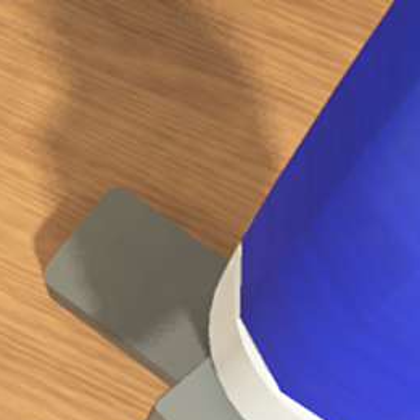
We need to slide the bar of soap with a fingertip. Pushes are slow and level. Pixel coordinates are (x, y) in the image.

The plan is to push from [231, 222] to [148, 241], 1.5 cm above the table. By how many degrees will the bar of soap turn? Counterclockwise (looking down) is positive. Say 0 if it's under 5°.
19
